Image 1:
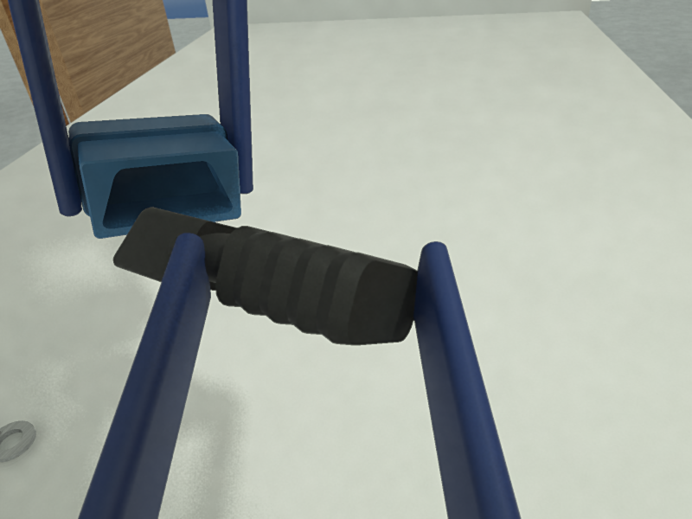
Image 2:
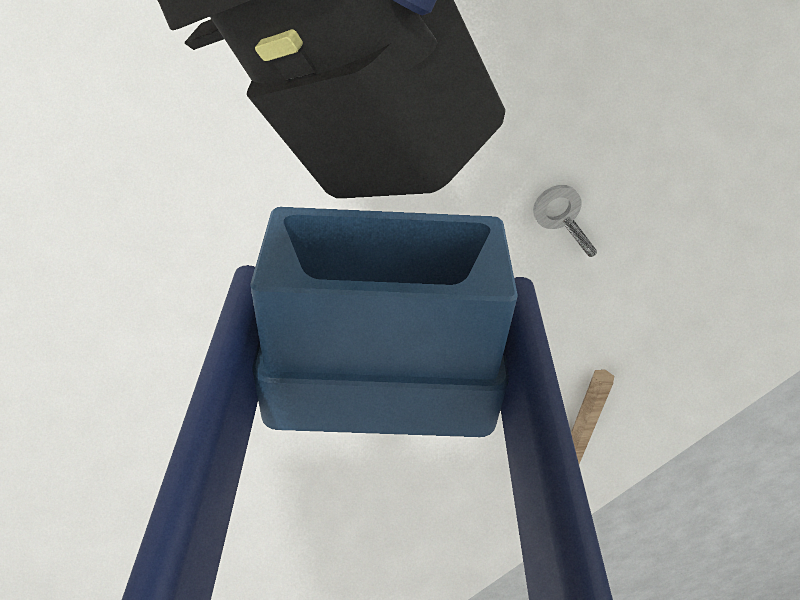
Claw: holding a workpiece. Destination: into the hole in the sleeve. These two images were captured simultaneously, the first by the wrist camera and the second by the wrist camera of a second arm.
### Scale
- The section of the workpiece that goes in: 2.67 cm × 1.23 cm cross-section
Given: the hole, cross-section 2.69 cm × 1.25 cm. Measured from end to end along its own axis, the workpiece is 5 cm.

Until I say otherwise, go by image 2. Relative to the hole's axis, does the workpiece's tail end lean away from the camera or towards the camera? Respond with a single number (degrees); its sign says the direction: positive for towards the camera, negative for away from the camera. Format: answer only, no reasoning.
6
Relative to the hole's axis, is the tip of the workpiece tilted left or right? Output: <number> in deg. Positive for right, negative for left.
32
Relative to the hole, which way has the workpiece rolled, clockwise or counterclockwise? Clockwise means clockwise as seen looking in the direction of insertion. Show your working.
Across its tip, its midline runs from [381, 196] to [418, 128]
Matched to the hole, that would run from [401, 190] to [400, 134]
So it's rolled about 28° clockwise
So: clockwise
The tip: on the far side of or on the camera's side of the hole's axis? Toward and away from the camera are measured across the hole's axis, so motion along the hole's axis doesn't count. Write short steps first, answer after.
Image 2: tip at [400, 161], hole at [386, 248]
Image 1: tip at [172, 242], hole at [167, 193]
Let g be the gap along the axis, d the offset away from image 2's camera, and s the offset to the right in image 2
s ≈ 1.2 mm
In image 2 it looks 10.9 mm out along the axis: 0.78 g + 0.62 d - 0.01 s = 10.9
In image 1 it looks 9.4 mm out along the axis: 0.38 g + 0.89 d - 0.28 s = 9.4
Solving: g = 8.0 mm, d = 7.5 mm
So: far side
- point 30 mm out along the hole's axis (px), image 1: [198, 256]
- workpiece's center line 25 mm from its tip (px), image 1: [266, 269]
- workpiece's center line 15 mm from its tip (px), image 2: [333, 60]
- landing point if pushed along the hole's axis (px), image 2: [397, 212]
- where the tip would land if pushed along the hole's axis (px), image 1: [166, 227]
